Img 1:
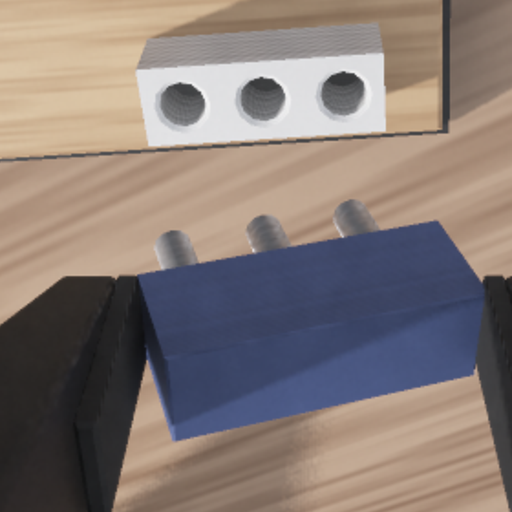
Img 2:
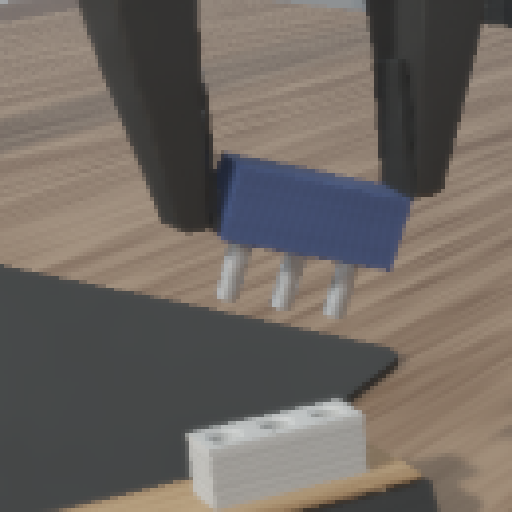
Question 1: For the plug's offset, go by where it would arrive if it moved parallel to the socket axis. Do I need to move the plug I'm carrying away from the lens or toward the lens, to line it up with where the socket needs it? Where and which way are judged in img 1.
I need to move it toward the lens.
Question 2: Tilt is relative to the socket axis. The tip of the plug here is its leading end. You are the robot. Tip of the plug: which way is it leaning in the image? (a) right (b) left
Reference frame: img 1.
b
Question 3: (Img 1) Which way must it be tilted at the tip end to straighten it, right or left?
right
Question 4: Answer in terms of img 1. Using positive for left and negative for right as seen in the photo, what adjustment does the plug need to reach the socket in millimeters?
+1.5 mm
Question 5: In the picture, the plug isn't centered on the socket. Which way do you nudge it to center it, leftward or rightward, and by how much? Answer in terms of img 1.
Leftward, 1.5 mm
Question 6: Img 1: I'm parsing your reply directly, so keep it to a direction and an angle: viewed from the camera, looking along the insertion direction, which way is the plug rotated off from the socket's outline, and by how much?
clockwise 4°
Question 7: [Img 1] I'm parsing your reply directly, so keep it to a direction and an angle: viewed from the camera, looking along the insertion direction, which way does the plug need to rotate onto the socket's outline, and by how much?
counterclockwise 4°
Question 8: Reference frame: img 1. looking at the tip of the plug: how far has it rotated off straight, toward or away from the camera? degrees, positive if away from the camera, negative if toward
-5°
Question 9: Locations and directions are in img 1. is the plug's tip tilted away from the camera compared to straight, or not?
no
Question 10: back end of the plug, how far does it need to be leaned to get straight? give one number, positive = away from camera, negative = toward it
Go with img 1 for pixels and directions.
-5°
